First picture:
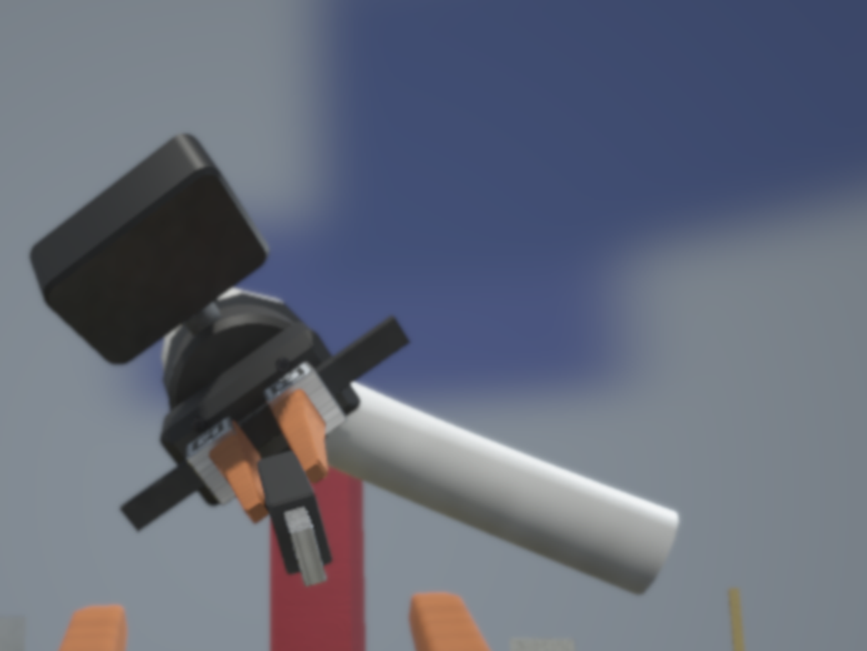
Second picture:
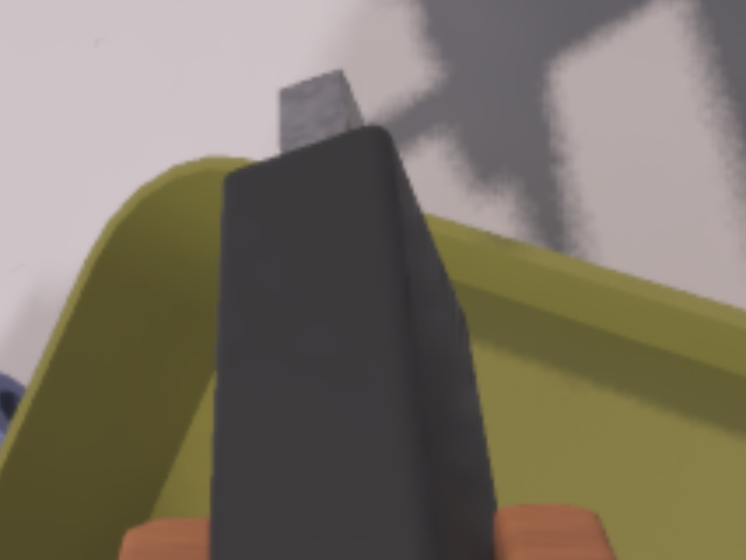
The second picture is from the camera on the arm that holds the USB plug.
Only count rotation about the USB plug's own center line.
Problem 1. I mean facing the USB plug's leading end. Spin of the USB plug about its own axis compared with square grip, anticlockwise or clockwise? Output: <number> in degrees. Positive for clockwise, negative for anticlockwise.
19
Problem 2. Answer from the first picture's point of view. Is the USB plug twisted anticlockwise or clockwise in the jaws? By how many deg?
19 deg clockwise
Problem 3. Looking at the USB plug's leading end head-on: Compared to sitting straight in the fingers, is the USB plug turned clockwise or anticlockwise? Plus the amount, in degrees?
19 deg clockwise
